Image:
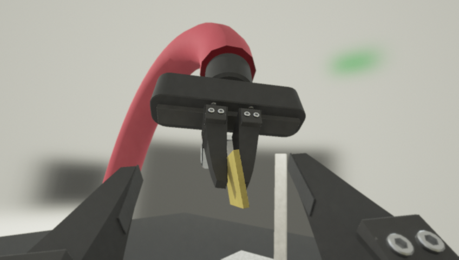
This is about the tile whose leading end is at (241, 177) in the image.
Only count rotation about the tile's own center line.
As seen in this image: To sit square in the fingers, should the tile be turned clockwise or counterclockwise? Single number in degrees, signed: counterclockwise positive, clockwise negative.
-13

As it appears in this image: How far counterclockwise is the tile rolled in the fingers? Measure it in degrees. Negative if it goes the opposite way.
13

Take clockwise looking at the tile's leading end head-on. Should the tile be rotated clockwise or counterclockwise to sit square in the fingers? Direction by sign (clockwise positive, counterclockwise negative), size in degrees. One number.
13

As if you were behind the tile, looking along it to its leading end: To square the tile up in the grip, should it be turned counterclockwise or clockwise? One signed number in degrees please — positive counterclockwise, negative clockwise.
13
